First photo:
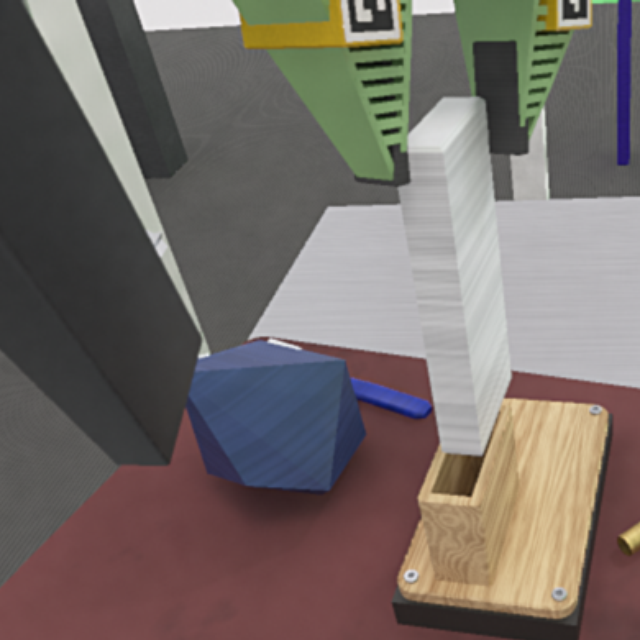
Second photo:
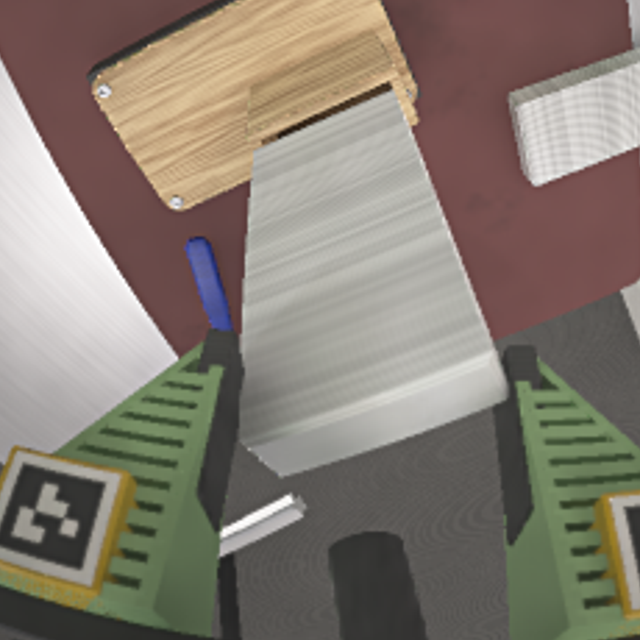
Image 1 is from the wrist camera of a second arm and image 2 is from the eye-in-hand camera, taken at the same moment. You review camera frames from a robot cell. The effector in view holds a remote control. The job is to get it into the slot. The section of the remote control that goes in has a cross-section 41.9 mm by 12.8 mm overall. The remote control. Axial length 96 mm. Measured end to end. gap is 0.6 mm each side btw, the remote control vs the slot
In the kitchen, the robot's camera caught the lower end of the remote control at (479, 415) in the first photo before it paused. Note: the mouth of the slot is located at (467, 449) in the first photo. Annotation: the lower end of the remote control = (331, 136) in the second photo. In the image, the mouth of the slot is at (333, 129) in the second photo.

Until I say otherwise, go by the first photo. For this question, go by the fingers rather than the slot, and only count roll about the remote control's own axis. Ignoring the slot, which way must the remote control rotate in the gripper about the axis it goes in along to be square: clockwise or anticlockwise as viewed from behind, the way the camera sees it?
clockwise
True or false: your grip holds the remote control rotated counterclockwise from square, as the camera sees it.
True
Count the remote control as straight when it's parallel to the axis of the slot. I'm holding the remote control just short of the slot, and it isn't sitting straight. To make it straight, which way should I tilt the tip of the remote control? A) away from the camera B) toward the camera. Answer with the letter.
A
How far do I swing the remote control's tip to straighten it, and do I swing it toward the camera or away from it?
3°, away from the camera
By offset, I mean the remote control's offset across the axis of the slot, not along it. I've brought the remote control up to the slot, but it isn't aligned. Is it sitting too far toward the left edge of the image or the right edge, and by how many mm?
The right edge, 5.5 mm
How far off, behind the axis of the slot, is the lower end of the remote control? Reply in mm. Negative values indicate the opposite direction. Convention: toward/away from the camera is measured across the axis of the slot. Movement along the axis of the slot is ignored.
-2.2
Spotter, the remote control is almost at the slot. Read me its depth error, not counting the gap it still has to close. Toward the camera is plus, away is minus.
+2.2 mm
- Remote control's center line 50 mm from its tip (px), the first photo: (461, 278)
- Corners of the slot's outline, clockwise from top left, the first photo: (463, 408), (501, 410), (471, 497), (429, 493)
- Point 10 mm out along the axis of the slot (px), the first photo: (464, 427)
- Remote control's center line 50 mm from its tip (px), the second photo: (347, 248)
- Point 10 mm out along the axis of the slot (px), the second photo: (337, 144)
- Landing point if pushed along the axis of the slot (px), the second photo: (326, 113)
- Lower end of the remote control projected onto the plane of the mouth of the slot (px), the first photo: (484, 451)
